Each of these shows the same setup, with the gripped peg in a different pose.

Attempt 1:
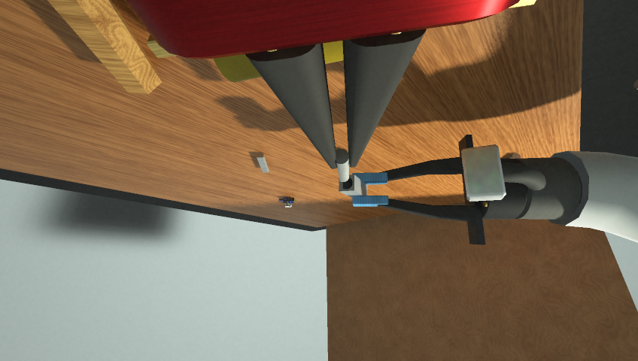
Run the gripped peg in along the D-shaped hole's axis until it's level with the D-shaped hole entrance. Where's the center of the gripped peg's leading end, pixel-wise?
(350, 181)

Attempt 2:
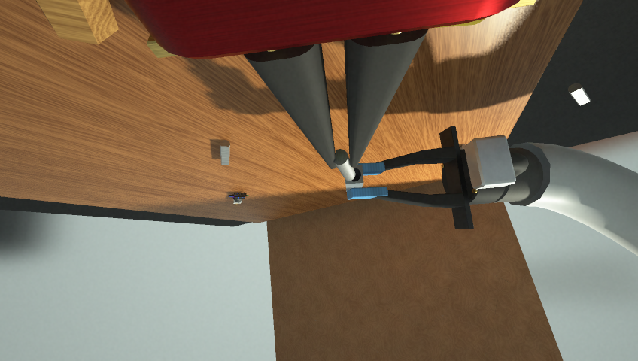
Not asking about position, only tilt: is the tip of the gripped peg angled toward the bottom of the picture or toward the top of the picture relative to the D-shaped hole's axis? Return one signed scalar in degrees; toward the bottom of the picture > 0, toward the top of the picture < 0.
+2
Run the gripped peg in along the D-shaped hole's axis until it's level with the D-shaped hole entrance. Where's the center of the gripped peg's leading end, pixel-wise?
(349, 174)

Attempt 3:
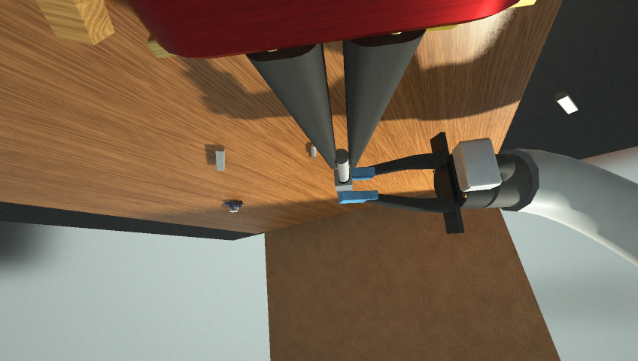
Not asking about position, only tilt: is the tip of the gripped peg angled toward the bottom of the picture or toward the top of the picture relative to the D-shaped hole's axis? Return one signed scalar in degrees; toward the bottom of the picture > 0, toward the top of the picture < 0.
0
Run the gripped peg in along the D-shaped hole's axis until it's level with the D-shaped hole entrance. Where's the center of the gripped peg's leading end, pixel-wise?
(343, 176)

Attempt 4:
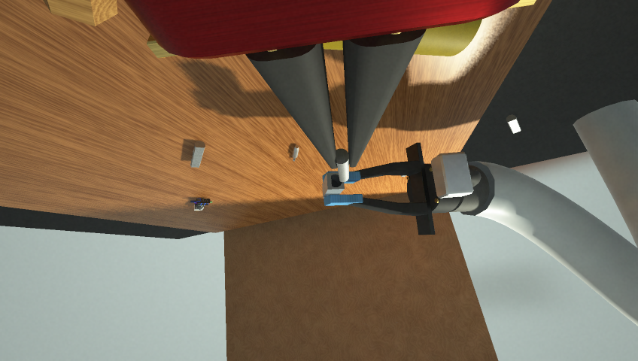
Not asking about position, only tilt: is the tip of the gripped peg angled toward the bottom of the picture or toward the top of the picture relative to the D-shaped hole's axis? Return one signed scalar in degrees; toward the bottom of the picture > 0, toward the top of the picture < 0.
0
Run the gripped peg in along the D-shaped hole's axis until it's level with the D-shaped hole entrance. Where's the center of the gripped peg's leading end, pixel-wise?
(340, 179)

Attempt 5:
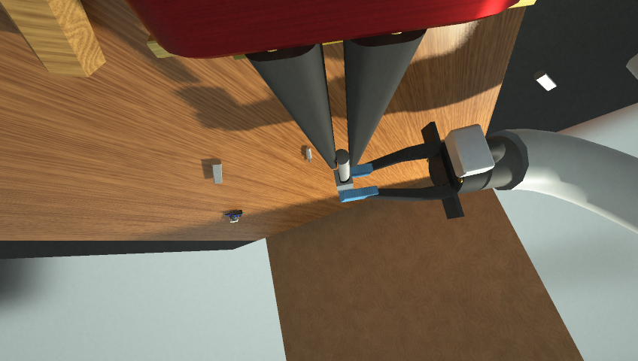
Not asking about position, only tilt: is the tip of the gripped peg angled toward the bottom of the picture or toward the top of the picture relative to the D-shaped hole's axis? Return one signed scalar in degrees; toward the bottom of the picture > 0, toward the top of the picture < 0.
0
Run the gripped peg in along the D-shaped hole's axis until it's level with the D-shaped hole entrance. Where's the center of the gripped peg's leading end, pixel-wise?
(343, 177)

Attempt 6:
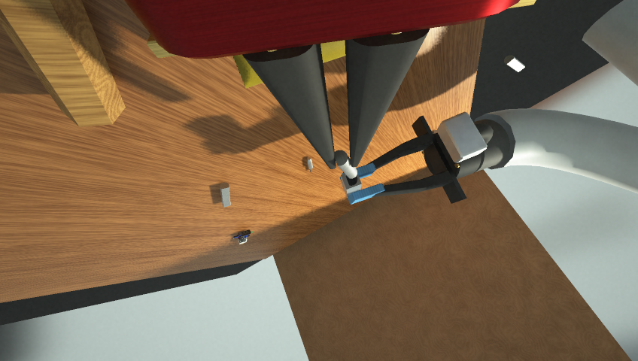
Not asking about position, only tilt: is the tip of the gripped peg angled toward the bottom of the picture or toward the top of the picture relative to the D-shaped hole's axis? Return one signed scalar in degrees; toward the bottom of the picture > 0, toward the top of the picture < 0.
-4
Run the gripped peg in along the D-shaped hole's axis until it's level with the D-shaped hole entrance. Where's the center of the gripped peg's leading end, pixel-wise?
(350, 178)

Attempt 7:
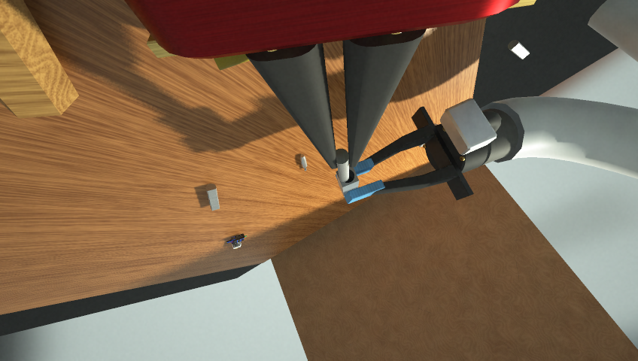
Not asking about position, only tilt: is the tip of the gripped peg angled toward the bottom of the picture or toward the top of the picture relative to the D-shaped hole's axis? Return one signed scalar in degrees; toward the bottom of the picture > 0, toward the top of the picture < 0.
0
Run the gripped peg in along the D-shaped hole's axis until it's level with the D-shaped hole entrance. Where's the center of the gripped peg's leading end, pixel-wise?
(343, 176)

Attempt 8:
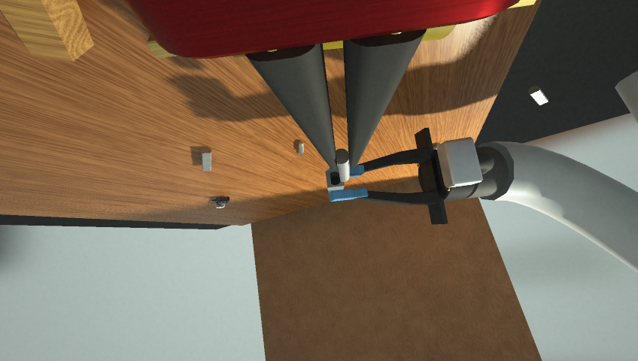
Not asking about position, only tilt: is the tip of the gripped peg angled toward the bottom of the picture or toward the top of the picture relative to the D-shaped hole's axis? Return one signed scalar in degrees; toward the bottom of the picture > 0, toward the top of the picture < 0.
+4
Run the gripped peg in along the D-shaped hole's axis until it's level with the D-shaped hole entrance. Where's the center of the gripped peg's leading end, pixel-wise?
(342, 177)
